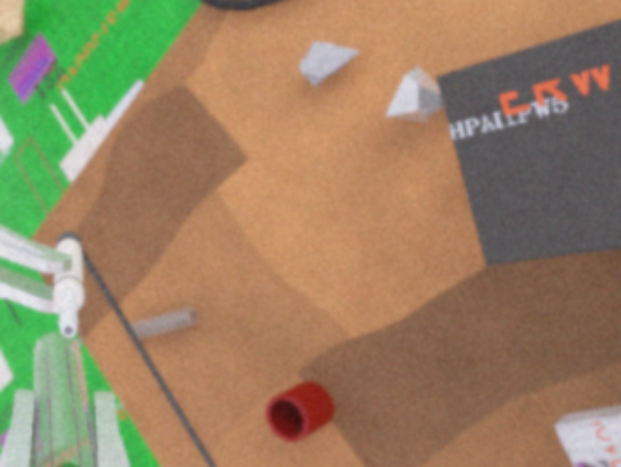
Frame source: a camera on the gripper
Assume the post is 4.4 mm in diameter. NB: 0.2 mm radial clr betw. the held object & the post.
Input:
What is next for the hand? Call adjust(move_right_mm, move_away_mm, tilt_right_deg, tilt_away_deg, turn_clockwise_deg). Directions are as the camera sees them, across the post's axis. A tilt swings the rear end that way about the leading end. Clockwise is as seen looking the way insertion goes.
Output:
adjust(2.4, 0.1, -3, 1, 0)
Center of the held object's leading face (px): (56, 353)
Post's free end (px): (68, 330)
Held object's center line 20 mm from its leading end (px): (60, 397)
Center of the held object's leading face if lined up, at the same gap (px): (68, 354)
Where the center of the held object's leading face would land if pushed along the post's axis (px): (57, 329)
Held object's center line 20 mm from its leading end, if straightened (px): (55, 398)
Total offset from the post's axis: 2.4 mm
